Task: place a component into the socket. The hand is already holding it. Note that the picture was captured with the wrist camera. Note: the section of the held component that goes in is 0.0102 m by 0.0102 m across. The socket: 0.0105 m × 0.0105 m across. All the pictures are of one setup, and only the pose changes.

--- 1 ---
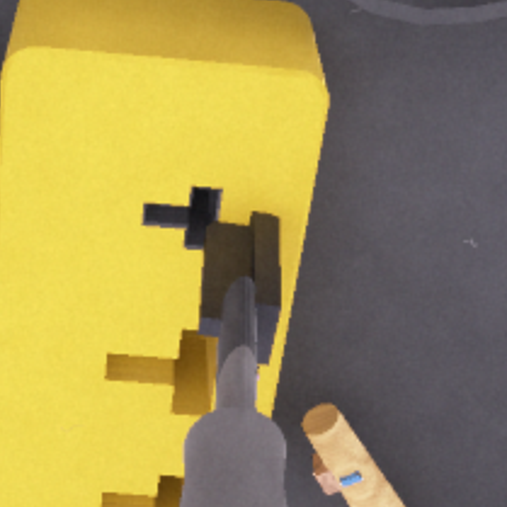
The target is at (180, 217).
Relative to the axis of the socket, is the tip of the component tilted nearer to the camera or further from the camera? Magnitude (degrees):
1 deg nearer
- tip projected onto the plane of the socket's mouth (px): (239, 225)

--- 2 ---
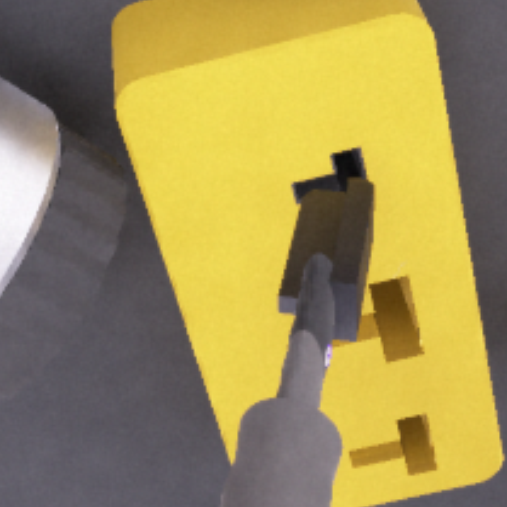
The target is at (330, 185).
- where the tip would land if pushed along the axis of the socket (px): (329, 164)

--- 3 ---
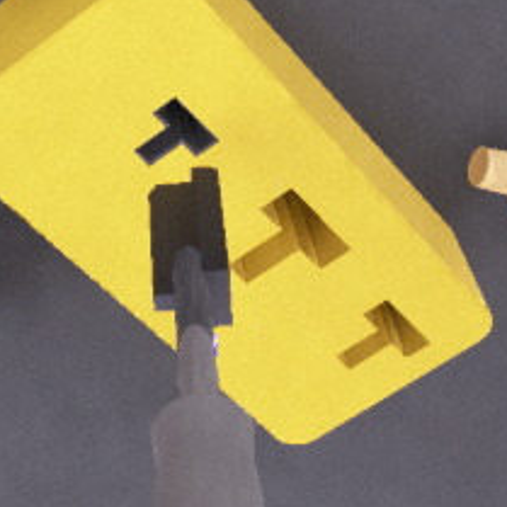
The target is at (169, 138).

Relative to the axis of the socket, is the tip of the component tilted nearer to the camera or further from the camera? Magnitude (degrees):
3 deg nearer
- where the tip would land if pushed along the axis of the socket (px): (172, 126)

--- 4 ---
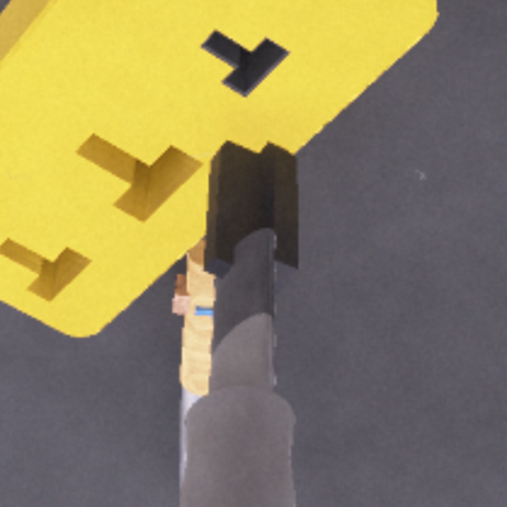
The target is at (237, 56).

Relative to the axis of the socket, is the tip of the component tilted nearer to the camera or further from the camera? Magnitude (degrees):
1 deg nearer
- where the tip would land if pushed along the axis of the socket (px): (253, 79)

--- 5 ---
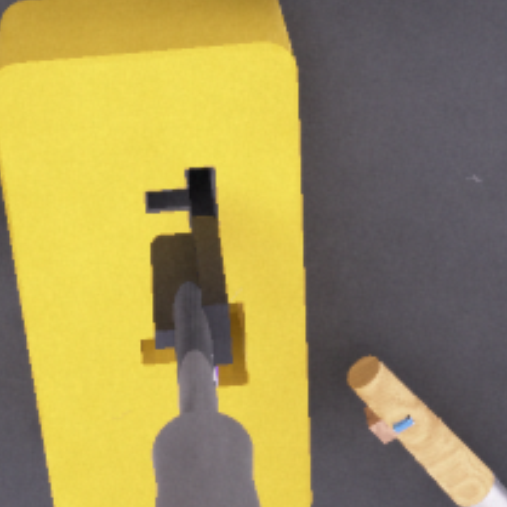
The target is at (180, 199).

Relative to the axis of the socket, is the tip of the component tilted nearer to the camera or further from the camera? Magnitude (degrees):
0 deg
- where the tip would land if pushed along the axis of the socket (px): (180, 199)

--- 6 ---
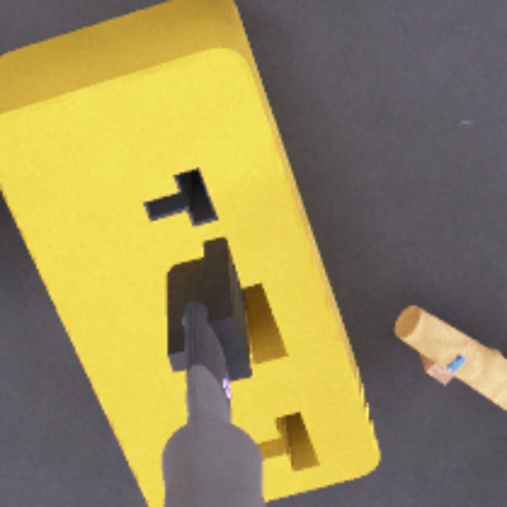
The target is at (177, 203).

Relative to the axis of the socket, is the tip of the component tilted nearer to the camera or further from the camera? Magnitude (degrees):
4 deg further
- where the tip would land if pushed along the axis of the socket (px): (192, 175)

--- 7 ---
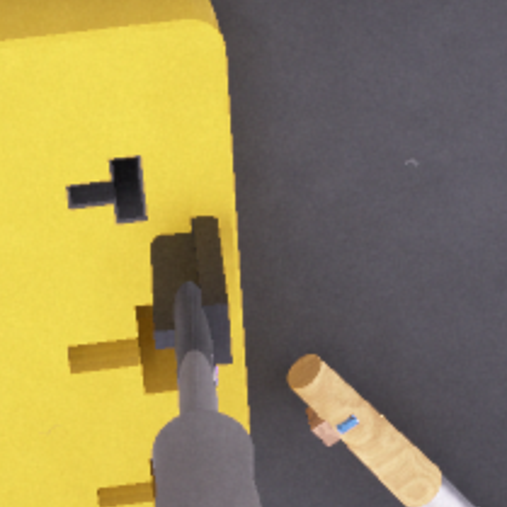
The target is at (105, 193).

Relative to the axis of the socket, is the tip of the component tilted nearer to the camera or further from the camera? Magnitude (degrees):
0 deg
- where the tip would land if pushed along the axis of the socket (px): (183, 236)

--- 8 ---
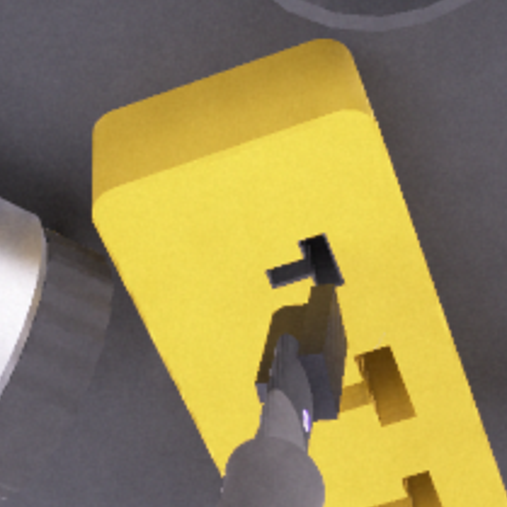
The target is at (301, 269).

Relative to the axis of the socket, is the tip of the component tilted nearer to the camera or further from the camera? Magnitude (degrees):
14 deg further
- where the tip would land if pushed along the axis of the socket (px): (298, 260)
